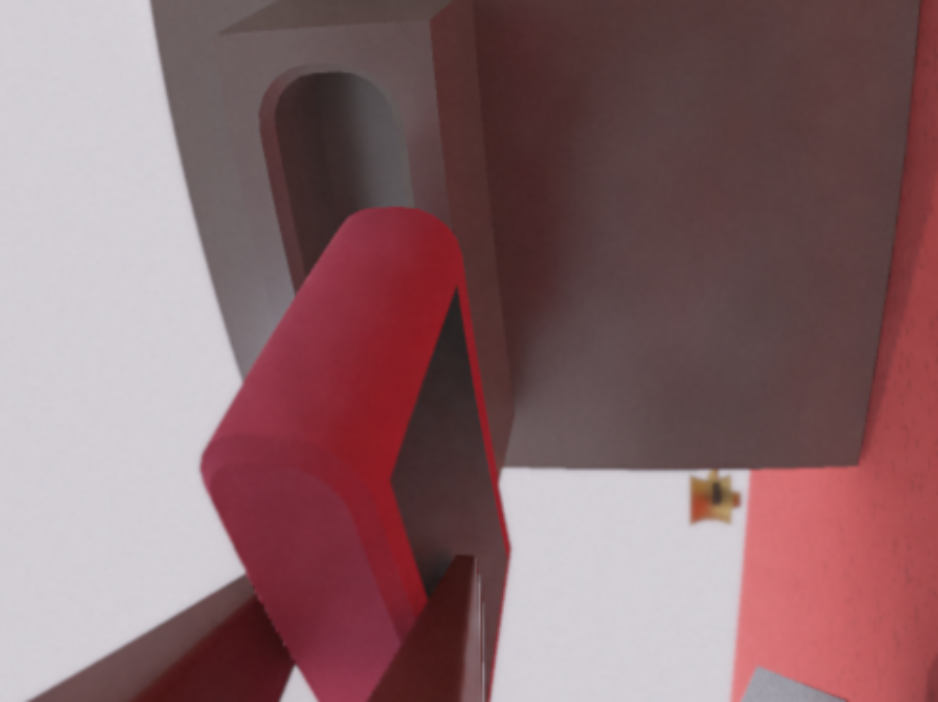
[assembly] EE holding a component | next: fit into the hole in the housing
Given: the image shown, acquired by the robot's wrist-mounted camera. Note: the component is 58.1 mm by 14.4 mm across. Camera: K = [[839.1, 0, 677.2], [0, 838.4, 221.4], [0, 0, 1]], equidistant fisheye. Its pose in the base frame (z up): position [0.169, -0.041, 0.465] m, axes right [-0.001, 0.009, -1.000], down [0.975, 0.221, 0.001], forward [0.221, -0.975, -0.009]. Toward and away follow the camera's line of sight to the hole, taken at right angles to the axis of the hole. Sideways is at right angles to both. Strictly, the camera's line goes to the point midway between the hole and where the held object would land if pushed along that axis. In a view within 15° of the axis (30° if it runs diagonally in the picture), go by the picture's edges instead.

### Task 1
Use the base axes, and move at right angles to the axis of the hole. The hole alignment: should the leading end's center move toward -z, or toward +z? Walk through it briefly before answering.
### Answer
Move to the right ≈ -14.5 mm, along [0.48, -0.12, -0.87]
Move away from the viewer ≈ -3.7 mm, along [0.84, -0.21, 0.50]
z: -14.5 × -0.87 + -3.7 × 0.5 = 10.8 mm
So: +z

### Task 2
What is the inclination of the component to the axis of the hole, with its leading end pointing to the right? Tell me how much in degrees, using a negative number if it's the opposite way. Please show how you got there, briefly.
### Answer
Leading end at (433, 413)
30 mm back along its center line: (377, 606)
If it were straight, that would be at (369, 604)
The difference has a component of 8.1 px to the right
At about 10.22 px/mm, that's 8.1 / 10.22 = 0.8 mm
Its tail end leans asin(0.8 / 30) = 2° that way, so its leading end points to the left
So: -2

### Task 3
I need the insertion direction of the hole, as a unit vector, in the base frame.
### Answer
[-0.24, -0.97, 0.00]

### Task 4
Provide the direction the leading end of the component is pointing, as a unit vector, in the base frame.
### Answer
[-0.25, -0.97, 0.02]

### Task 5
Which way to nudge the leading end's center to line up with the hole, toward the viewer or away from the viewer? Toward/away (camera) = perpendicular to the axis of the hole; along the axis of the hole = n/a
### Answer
Toward

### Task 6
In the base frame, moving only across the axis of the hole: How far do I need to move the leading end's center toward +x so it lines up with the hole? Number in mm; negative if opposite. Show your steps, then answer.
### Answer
Move to the right ≈ -14.5 mm, along [0.48, -0.12, -0.87]
Move away from the viewer ≈ -3.7 mm, along [0.84, -0.21, 0.50]
x: -14.5 × 0.48 + -3.7 × 0.84 = -10.1 mm
So: -10.1

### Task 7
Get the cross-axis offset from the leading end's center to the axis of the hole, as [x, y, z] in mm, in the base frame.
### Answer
[-10.1, 2.5, 10.7]

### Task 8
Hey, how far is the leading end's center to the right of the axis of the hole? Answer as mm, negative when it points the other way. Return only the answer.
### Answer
+14.5

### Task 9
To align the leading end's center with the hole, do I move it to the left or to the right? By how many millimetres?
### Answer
14.5 mm left

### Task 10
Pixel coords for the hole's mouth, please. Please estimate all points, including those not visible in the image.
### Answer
(360, 298)

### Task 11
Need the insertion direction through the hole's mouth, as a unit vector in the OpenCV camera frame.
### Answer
[-0.01, -0.45, 0.89]

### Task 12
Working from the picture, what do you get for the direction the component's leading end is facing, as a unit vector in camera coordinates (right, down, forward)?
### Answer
[-0.03, -0.46, 0.89]

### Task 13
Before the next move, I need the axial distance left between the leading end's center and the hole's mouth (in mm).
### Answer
9.8

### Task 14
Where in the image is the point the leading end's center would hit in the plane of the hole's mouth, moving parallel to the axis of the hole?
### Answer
(449, 366)
